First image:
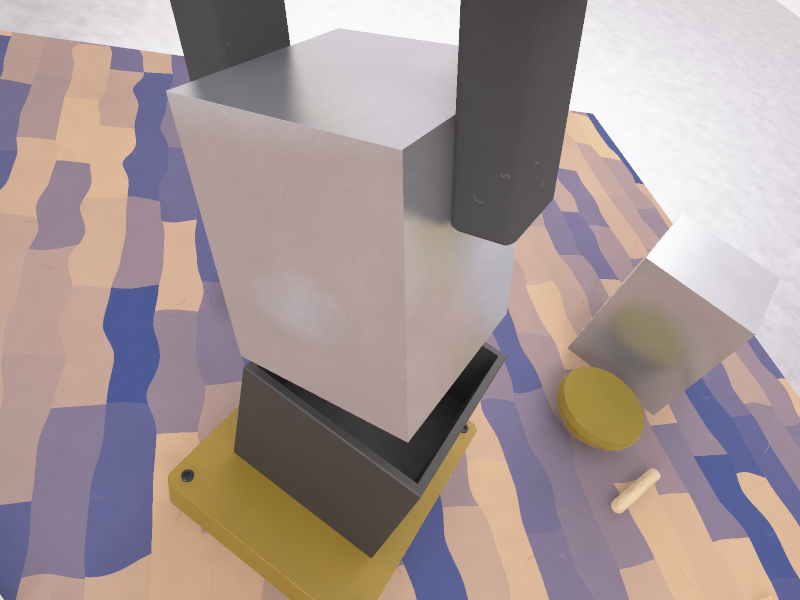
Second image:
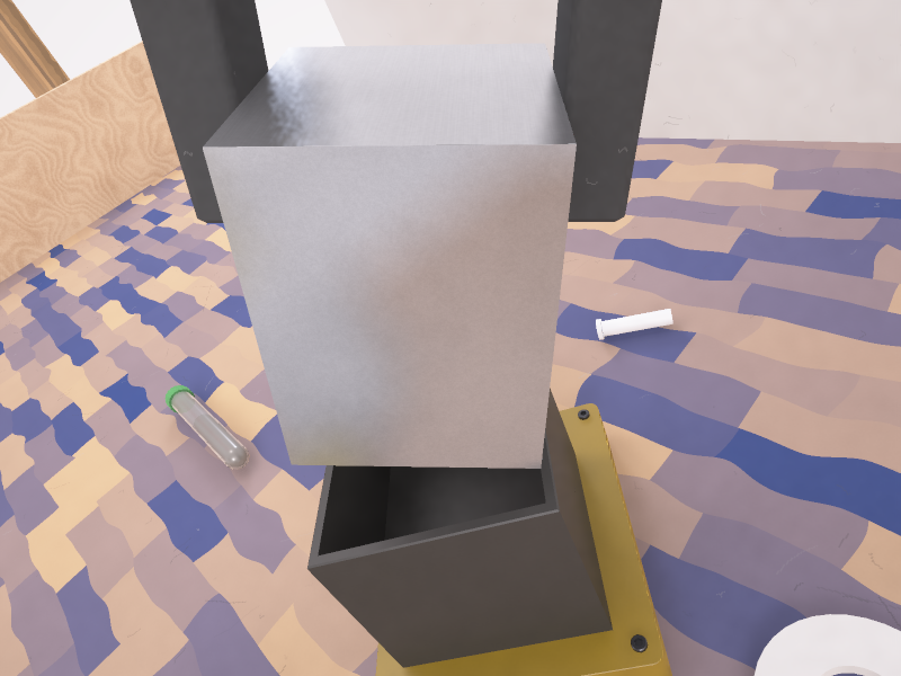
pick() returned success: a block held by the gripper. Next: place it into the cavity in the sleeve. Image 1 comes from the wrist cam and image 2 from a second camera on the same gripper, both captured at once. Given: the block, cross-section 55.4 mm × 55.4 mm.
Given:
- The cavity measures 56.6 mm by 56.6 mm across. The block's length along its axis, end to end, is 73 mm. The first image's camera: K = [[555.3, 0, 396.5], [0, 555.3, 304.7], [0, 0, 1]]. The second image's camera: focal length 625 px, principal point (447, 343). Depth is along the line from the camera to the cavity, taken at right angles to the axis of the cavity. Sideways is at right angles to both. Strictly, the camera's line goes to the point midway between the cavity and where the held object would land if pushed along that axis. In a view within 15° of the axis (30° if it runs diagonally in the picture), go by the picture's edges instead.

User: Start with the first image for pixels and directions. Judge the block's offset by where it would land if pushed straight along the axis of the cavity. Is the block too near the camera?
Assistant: Yes
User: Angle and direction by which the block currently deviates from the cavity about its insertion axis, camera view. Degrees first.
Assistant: 2.6° clockwise
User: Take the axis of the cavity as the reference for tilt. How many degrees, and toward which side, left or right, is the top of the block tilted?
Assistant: 19.1 degrees, left
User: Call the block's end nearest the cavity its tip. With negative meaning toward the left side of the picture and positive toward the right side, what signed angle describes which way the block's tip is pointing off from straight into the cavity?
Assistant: +19.1°
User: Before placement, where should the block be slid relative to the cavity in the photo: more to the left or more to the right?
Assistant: It should be slid more to the right.
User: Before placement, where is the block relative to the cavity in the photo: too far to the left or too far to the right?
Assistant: It's too far to the left.
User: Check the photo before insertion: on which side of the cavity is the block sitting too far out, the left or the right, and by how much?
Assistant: The left, 5.7 mm
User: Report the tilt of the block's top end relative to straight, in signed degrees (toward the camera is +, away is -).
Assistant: -5.0°
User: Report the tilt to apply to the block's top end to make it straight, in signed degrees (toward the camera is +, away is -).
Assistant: +5.0°
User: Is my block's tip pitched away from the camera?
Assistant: No.
